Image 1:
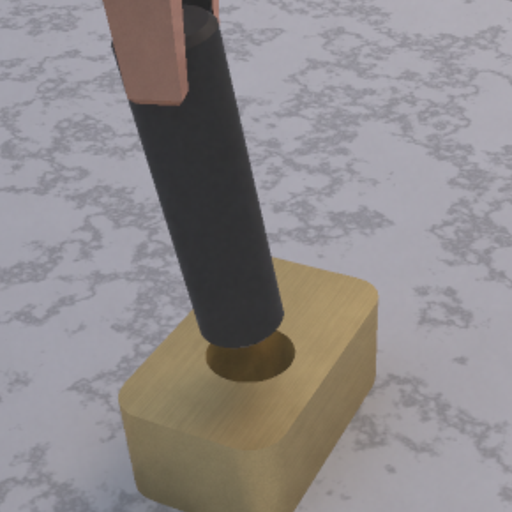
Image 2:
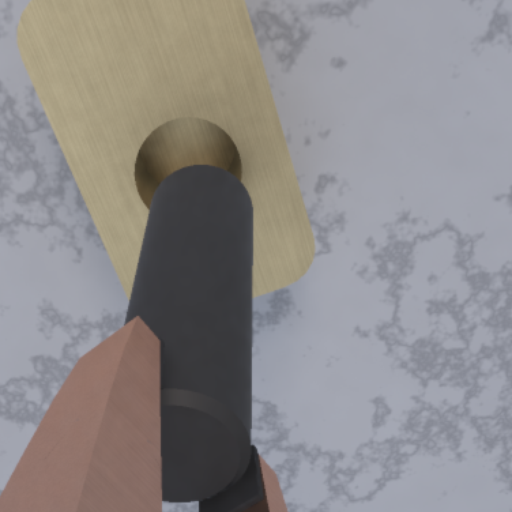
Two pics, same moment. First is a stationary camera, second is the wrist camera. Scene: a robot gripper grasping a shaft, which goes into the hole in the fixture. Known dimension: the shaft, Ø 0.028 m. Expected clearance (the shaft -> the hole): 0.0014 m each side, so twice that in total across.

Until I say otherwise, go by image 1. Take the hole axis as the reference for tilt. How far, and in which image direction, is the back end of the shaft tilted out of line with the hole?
8° to the left
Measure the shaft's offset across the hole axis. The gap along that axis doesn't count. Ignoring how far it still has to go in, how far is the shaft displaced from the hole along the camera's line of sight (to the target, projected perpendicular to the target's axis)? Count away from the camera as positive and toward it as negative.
-6.2 mm
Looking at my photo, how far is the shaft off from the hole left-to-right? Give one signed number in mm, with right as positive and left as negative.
-1.8 mm
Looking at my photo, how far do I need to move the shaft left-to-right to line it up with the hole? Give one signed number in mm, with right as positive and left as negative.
+1.8 mm
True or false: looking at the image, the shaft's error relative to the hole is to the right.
False
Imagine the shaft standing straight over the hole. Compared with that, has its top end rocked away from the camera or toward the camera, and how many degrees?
Toward the camera, 2 degrees.
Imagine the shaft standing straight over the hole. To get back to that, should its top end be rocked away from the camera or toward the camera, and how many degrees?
Away from the camera, 2 degrees.
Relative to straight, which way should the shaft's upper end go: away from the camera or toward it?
Its upper end should go away from the camera.
